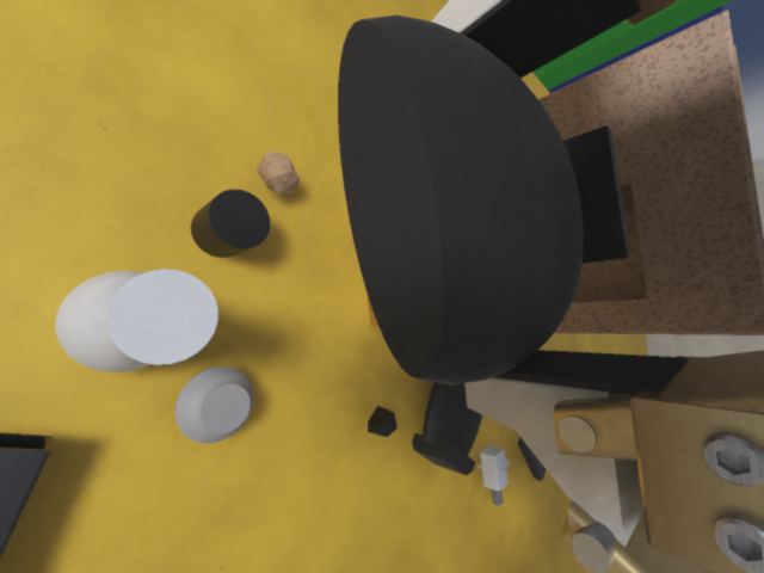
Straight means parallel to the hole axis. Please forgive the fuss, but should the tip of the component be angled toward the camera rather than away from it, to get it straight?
Yes
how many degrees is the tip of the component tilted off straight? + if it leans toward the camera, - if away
-5°
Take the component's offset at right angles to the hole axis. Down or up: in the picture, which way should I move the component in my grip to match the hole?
down
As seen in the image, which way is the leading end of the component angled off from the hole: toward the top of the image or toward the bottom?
top
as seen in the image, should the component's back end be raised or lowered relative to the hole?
it should be raised.
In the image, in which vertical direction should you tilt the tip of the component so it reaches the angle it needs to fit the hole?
Down
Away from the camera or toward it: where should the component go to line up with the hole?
Toward it
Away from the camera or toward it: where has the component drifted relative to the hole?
Away from it
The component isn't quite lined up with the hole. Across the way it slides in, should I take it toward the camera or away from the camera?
toward
